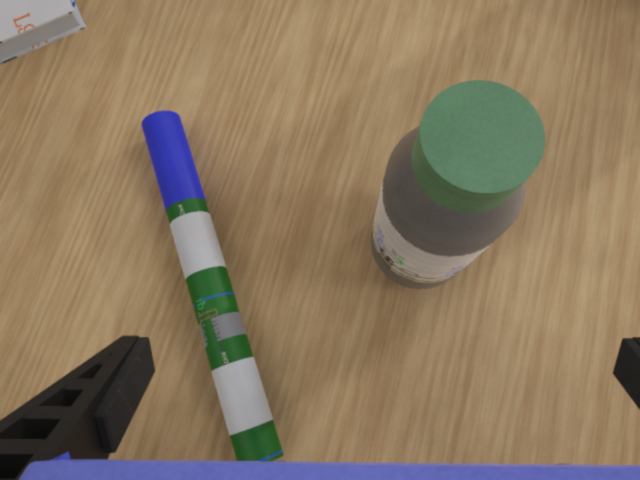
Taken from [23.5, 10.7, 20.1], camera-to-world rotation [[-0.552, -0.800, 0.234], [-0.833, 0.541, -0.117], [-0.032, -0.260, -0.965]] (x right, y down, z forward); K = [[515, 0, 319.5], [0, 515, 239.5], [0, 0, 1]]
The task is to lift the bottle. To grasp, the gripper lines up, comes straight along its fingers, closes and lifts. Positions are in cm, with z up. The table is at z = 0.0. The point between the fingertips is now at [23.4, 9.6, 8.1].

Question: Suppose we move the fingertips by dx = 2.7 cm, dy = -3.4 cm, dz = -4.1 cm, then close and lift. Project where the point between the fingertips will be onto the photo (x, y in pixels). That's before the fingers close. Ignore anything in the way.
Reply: [409, 229]

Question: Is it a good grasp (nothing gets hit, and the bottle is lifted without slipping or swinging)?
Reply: Yes

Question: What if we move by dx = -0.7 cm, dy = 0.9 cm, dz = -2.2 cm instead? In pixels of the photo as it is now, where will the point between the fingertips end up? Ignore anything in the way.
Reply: [363, 401]

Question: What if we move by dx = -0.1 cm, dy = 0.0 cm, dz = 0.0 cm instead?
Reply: [383, 357]

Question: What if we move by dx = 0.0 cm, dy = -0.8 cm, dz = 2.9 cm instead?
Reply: [434, 319]

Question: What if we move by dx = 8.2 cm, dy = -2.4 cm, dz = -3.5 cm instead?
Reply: [290, 111]

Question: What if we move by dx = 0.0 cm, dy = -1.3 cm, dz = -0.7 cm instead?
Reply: [421, 325]
